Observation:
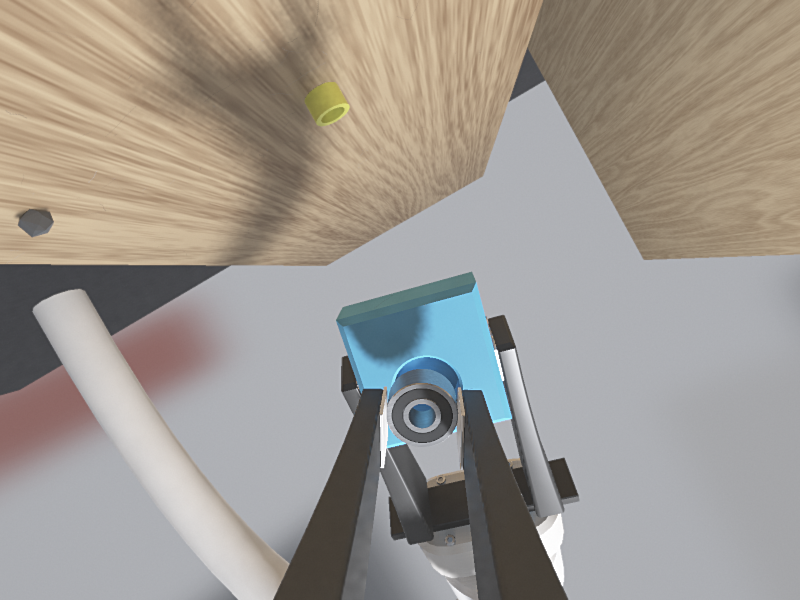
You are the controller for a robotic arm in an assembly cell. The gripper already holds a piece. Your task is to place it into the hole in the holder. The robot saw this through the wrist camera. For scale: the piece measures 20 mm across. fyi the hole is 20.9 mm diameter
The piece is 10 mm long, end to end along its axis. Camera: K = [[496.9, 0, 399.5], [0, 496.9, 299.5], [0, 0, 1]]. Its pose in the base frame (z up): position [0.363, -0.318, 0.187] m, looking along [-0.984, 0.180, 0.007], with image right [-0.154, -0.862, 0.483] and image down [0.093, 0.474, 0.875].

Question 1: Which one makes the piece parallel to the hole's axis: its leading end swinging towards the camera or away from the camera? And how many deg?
0°

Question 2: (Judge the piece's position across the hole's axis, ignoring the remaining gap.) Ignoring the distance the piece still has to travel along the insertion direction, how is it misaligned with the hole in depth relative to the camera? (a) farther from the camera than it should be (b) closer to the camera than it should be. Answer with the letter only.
b

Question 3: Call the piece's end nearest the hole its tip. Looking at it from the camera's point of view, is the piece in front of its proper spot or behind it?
front

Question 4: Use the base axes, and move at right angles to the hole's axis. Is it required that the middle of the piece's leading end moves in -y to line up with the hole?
Yes

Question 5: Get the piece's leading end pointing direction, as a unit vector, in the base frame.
[-0.98, 0.00, -0.22]

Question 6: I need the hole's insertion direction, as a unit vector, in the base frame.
[-0.98, 0.00, -0.22]

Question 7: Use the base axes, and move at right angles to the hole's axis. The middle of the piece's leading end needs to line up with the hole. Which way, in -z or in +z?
+z
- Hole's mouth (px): [426, 388]
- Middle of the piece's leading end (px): [422, 399]
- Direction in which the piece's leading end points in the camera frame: [0.05, -0.28, 0.96]
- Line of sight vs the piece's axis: 28°
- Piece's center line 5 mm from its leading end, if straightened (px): [422, 408]
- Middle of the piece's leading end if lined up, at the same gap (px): [427, 403]
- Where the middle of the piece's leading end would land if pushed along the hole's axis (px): [422, 385]
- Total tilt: 0°
